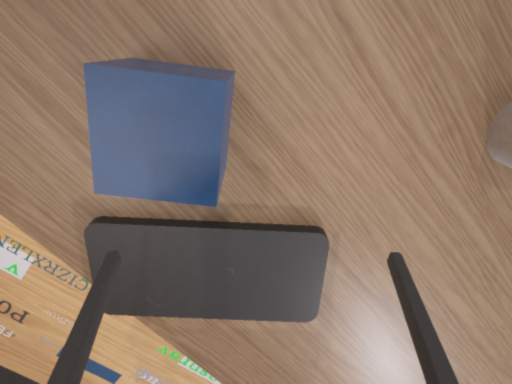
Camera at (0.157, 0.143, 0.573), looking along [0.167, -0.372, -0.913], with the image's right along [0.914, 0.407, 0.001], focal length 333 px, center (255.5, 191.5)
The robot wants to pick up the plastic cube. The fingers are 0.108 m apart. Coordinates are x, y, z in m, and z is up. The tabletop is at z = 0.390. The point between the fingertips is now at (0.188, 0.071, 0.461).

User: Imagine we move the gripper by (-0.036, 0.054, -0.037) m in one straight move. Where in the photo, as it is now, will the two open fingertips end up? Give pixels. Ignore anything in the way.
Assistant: (102, 78) and (355, 79)

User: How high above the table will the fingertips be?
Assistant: 0.033 m

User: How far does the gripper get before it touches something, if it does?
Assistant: About 0.034 m

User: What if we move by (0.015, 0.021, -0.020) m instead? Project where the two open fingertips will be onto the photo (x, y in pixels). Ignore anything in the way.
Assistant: (181, 203) and (425, 204)

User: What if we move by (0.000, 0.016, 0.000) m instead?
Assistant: (130, 223) and (411, 224)

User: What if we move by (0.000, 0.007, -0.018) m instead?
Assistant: (138, 219) and (382, 221)
